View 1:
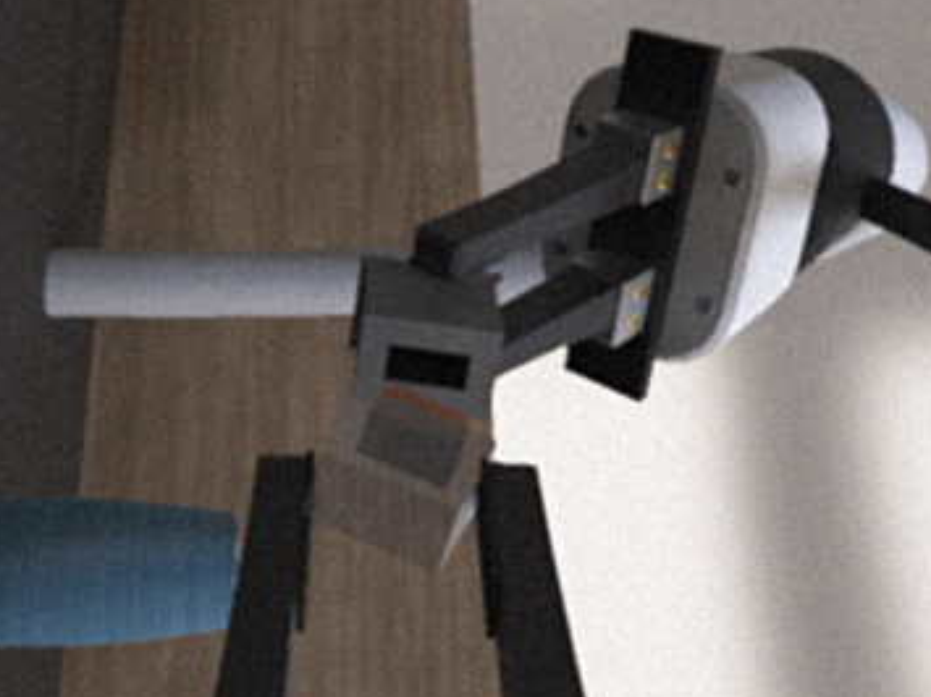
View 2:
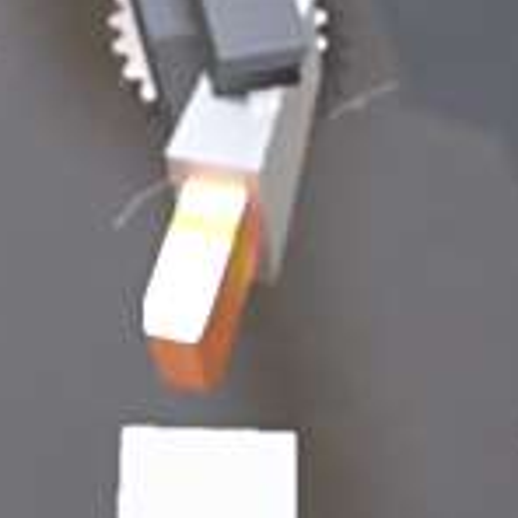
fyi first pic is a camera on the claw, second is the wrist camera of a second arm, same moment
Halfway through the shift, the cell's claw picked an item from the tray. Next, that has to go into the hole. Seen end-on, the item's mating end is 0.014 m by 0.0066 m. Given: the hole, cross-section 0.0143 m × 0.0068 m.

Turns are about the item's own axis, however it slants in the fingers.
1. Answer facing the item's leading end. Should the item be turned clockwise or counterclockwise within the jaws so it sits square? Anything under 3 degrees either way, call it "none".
Clockwise
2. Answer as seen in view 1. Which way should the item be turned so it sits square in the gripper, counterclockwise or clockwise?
Counterclockwise
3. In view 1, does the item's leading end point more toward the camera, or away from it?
Away
